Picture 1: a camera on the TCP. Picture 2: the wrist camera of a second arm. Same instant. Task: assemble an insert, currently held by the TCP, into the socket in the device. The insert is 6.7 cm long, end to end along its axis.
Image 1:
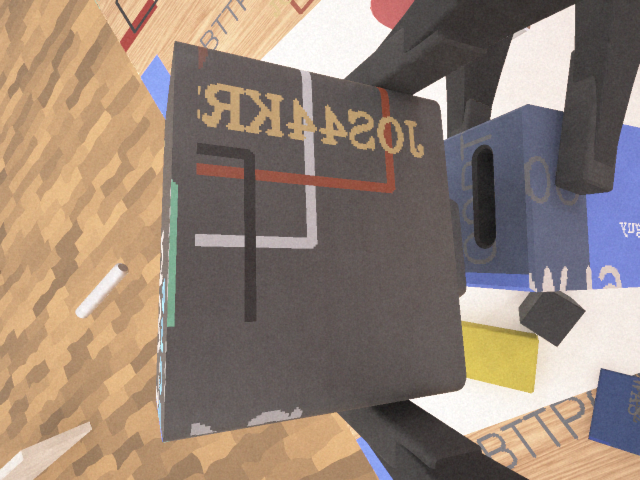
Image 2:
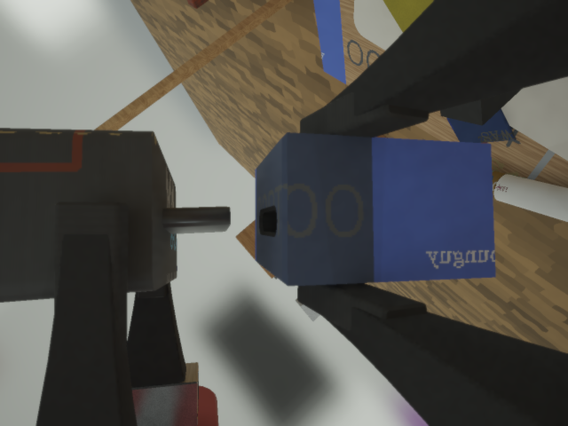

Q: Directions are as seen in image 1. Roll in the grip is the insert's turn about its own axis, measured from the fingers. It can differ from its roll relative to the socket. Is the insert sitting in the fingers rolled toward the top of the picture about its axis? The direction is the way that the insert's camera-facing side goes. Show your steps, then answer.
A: Across its leading end, its midline runs from [450, 202] to [459, 295]
Square in the fingers, that would run from [456, 200] to [454, 294]
So it's rolled about 9° toward the top of the picture
=> Yes

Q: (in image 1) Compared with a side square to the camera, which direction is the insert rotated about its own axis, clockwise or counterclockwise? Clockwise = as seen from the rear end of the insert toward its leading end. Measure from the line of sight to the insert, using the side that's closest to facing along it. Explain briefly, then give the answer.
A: Across its leading end, its midline runs from [450, 202] to [459, 295]
Square to the camera, that would run from [456, 200] to [454, 294]
So it's rolled about 9° counterclockwise
=> Counterclockwise

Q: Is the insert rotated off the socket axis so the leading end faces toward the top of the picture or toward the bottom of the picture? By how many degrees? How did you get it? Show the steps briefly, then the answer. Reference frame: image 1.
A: Leading end at [455, 247]
50 mm back along its center line: [257, 242]
If it were straight, that would be at [255, 245]
The difference has a component of 3.9 px toward the top of the picture
At about 5.12 px/mm, that's 3.9 / 5.12 = 0.8 mm
Its rear end leans asin(0.8 / 50) = 1° that way, so its leading end points toward the bottom of the picture
=> 1° down

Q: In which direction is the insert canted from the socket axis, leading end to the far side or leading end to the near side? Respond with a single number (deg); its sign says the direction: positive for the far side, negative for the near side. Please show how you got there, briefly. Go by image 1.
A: Leading end at [455, 247]
50 mm back along its center line: [257, 242]
If it were straight, that would be at [255, 245]
The difference has a component of 2.1 px to the near side
At about 1.25 px/mm, that's 2.1 / 1.25 = 1.7 mm
Its rear end leans asin(1.7 / 50) = 2° that way, so its leading end points to the far side
=> 2

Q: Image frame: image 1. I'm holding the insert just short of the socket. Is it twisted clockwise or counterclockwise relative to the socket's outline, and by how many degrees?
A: Counterclockwise, 6 degrees.

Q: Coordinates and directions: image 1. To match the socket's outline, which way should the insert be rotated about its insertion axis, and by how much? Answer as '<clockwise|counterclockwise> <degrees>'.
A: clockwise 6

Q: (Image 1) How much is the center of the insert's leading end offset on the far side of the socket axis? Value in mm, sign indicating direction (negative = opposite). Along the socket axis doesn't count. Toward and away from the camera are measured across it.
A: -1.2
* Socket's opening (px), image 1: [483, 196]
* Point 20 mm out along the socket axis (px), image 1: [419, 191]
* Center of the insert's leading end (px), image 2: [227, 220]
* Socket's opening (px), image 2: [266, 221]
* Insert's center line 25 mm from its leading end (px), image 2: [135, 223]
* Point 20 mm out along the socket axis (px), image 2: [185, 221]
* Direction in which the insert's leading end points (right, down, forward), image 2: [0.97, -0.03, 0.22]
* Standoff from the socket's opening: 9.2 mm
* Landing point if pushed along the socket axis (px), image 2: [259, 220]
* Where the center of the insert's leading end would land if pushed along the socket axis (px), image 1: [483, 247]

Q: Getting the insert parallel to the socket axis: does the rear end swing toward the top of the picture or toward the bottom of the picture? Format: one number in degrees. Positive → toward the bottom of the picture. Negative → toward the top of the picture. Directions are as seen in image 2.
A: -2

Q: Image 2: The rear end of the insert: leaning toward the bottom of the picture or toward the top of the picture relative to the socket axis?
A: Down
